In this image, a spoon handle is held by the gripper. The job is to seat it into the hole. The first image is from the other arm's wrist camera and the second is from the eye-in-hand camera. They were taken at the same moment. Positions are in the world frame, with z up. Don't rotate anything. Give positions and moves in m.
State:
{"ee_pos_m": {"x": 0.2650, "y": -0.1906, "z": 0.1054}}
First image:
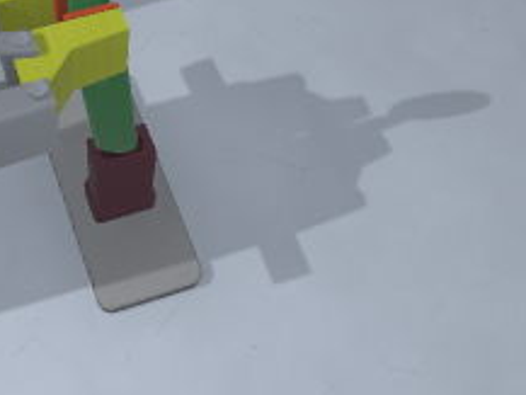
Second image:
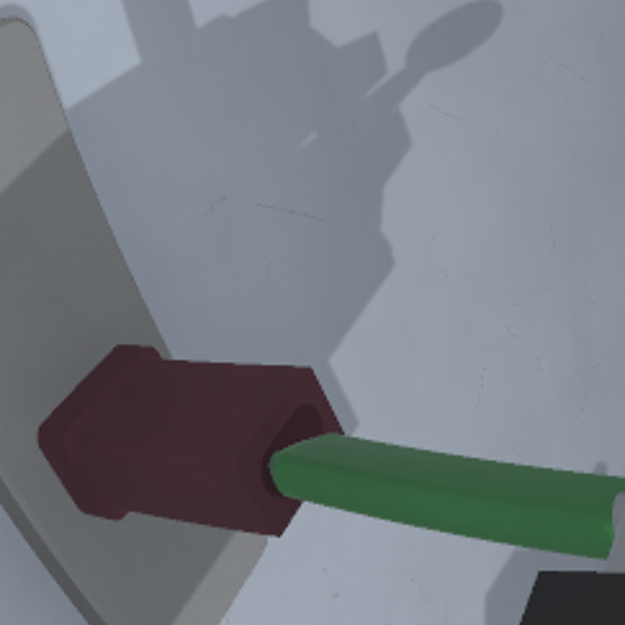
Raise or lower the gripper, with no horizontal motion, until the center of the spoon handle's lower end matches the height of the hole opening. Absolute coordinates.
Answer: {"x": 0.2650, "y": -0.1906, "z": 0.1048}
